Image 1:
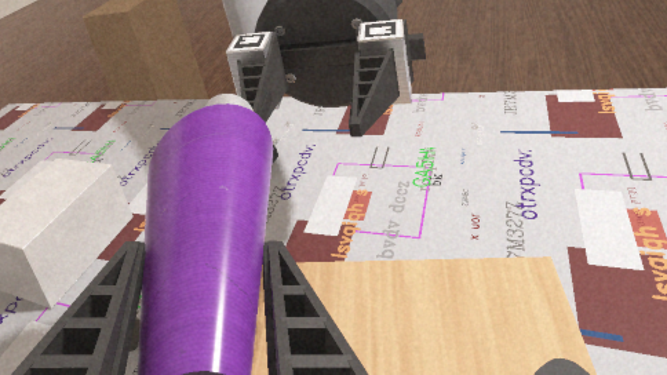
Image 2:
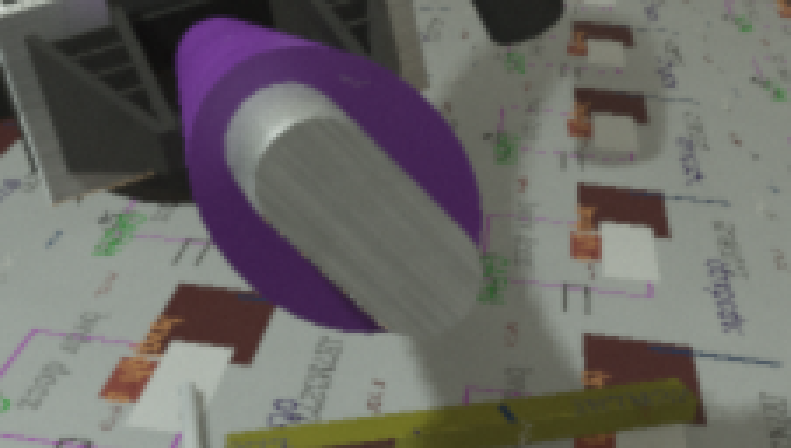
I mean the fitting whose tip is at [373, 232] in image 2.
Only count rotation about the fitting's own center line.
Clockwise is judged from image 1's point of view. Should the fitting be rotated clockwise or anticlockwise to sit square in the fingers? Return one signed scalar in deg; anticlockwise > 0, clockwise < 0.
30
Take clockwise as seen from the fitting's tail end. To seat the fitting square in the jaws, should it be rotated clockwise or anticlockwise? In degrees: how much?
anticlockwise, 30°
